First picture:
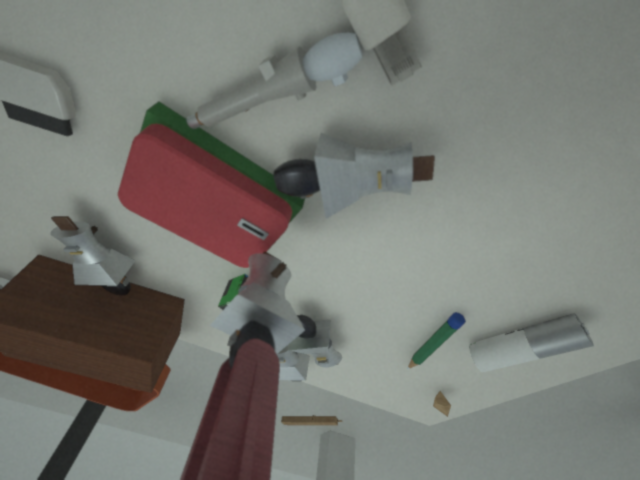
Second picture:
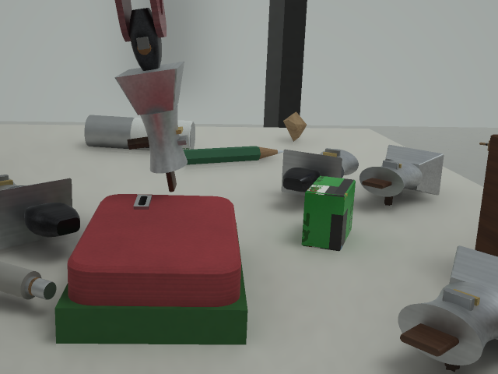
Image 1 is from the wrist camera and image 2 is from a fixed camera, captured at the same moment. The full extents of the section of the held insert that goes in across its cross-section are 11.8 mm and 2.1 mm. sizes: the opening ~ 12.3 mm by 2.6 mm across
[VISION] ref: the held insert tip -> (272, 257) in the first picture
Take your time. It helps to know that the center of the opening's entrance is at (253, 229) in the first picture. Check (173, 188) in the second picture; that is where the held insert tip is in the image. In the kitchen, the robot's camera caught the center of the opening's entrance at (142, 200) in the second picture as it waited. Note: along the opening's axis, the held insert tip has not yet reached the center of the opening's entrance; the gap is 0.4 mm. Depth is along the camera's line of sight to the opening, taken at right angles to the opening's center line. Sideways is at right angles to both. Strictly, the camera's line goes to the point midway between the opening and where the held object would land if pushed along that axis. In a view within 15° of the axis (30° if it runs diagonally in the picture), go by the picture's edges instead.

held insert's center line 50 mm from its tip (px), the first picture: (256, 333)
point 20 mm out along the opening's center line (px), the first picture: (240, 259)
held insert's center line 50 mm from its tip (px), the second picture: (149, 60)
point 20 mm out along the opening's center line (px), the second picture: (143, 147)
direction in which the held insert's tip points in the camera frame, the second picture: [0.14, 0.96, 0.26]
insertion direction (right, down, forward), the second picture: [-0.04, 0.97, 0.25]
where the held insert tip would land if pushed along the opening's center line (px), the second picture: (173, 188)
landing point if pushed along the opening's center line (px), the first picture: (272, 256)
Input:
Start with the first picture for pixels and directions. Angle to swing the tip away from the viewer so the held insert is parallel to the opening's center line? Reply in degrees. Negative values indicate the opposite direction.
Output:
-10
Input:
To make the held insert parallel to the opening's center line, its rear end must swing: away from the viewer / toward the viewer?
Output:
away
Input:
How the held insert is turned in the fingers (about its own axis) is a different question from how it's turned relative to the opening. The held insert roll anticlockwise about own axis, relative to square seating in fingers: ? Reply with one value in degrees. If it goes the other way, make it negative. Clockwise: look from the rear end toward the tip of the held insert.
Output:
1
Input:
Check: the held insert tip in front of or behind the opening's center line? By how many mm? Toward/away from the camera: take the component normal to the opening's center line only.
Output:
behind, 14.1 mm
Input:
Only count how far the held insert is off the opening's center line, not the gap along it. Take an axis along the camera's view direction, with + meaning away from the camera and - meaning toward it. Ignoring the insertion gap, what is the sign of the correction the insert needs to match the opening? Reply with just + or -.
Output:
-
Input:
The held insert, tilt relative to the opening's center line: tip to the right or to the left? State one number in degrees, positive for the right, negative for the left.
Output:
-3
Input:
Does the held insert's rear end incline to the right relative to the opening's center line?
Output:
yes
